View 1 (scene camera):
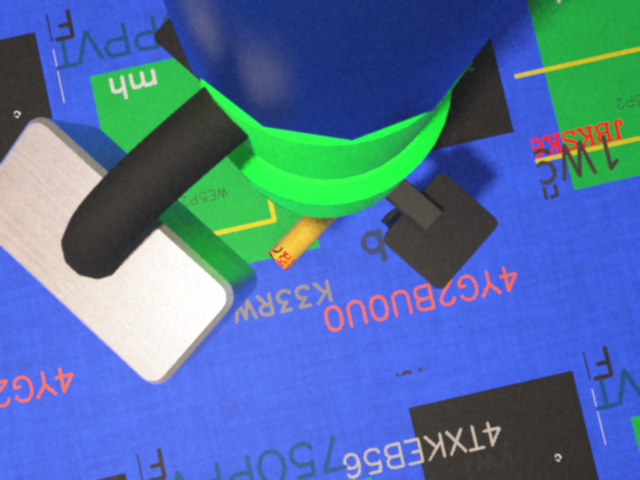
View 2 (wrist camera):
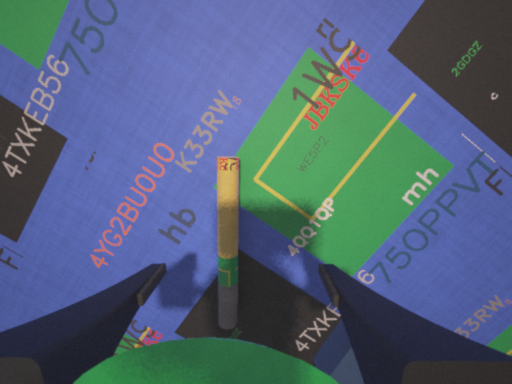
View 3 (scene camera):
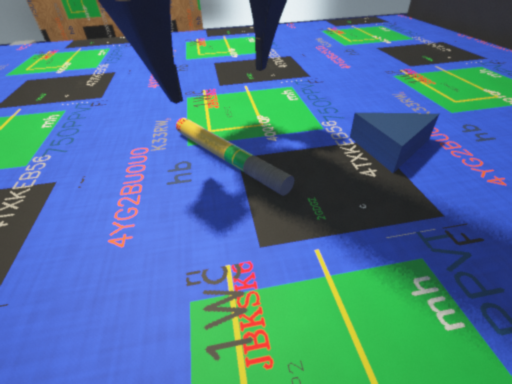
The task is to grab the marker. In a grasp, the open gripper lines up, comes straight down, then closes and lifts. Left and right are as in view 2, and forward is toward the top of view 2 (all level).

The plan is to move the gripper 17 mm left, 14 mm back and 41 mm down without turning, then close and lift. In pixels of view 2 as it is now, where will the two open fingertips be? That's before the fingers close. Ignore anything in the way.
[167, 253] and [279, 253]

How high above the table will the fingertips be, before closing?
19 mm

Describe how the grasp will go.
The fingers miss it, and close on air.

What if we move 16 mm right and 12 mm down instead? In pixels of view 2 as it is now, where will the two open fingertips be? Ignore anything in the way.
[201, 256] and [340, 256]

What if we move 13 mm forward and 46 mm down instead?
[190, 216] and [303, 216]

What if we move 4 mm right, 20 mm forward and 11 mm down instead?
[179, 226] and [323, 226]
